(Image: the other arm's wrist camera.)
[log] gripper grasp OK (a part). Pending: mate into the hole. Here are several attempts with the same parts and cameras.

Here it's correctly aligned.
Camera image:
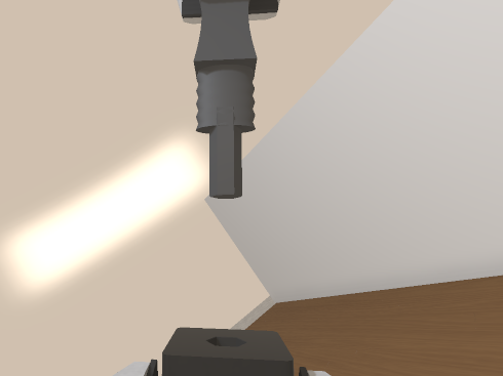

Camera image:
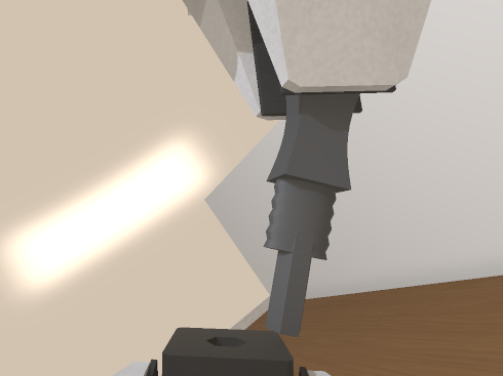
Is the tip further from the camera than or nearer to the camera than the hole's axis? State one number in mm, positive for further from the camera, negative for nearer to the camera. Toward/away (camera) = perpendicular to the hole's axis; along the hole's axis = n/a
-2

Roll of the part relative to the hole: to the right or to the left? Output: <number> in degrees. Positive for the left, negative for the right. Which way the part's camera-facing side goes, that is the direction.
-14

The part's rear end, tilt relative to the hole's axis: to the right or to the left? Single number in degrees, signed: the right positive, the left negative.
11

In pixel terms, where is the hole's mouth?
(226, 341)

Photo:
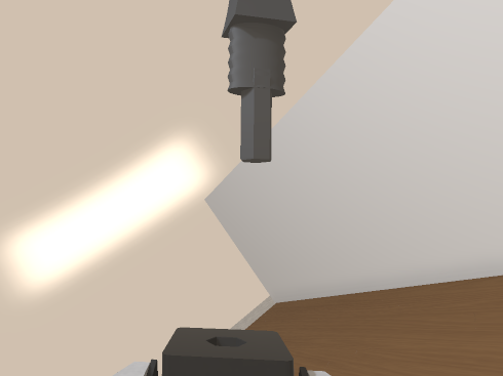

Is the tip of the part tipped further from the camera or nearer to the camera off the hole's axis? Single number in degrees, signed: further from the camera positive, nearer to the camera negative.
6

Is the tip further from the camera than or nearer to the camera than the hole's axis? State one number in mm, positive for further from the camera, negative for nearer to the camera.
0

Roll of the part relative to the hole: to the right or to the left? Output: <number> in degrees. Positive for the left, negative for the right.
-17

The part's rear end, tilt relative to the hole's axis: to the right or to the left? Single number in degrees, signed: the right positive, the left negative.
1

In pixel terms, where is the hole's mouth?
(226, 341)

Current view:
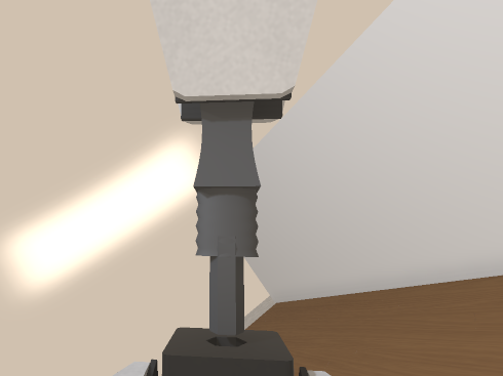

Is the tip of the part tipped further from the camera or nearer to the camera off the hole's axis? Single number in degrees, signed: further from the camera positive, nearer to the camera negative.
0

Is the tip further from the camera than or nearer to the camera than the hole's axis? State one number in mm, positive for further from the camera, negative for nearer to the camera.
0

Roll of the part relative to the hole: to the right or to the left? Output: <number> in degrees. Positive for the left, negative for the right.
0

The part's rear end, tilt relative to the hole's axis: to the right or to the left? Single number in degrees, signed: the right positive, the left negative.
0

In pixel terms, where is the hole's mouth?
(226, 341)

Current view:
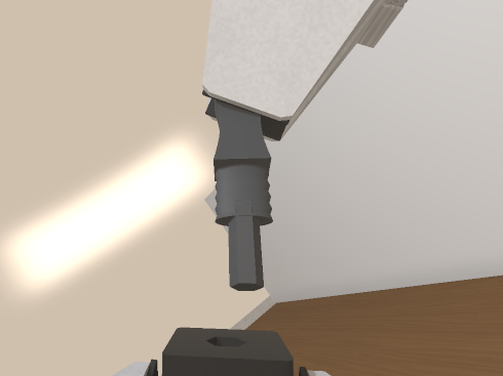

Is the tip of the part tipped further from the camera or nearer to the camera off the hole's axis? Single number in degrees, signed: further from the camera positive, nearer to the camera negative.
-21

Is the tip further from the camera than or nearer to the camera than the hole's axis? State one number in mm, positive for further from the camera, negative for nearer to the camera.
0

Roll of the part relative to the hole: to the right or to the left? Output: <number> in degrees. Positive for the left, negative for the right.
0

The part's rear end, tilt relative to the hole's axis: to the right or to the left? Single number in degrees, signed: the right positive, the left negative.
-1

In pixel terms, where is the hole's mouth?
(226, 341)

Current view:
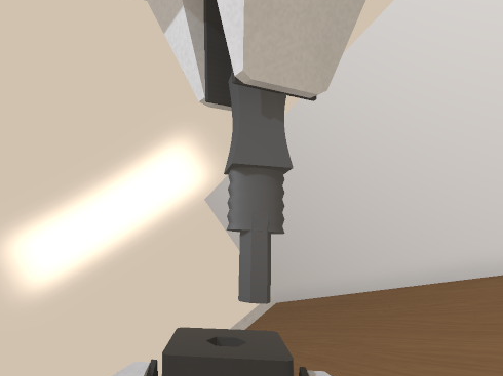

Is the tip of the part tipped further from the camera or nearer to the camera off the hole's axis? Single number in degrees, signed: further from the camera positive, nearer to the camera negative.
-3

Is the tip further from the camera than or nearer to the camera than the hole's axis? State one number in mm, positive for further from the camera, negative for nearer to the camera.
3

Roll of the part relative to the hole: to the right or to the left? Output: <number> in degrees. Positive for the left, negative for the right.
-11

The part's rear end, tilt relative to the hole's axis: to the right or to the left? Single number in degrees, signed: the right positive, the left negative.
2

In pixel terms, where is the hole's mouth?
(226, 341)

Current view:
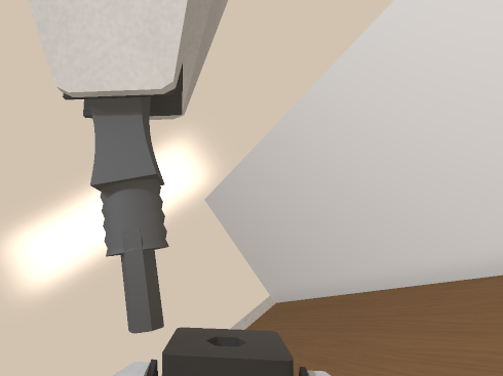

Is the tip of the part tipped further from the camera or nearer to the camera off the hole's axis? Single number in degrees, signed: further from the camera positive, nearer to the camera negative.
-4

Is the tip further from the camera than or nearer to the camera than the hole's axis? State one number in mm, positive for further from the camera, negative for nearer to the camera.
-3

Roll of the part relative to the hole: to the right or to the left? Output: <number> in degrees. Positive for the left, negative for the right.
0

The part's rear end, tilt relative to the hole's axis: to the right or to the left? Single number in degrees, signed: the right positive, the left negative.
-9

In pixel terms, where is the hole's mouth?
(226, 341)

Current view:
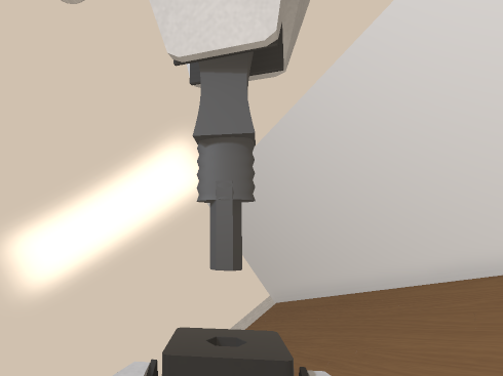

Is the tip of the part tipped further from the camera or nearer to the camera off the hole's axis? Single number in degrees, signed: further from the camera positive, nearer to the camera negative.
0

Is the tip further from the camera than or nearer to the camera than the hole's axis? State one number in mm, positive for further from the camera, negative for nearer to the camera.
2

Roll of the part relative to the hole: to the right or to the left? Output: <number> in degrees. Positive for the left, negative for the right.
5

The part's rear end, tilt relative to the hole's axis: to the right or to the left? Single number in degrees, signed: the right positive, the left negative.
0

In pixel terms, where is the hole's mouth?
(226, 341)
